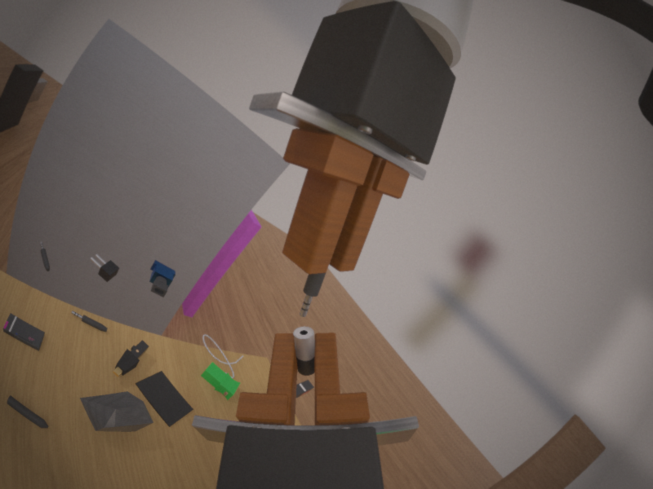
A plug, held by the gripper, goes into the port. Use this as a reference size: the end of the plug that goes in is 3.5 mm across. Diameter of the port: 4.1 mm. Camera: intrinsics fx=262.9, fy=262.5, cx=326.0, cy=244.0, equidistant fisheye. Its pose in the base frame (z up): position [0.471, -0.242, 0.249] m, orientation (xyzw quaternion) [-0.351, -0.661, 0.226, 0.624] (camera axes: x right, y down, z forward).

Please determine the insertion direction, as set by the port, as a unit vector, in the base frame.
[-0.15, 0.68, -0.72]
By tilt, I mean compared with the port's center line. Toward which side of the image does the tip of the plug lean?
Left
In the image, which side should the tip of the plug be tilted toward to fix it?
Right
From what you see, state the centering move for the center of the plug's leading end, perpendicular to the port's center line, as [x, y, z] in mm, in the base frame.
[3.6, 0.6, -0.2]
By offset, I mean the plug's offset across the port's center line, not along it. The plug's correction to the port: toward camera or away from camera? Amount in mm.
Toward camera, 4 mm.
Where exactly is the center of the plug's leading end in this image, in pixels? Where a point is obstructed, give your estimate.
[302, 315]
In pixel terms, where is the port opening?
[303, 332]
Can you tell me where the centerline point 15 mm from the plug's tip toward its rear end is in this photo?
[311, 290]
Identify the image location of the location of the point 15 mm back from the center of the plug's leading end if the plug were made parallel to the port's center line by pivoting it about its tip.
[300, 289]
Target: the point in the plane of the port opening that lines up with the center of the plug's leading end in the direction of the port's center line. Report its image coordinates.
[303, 328]
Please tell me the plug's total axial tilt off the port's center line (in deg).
20
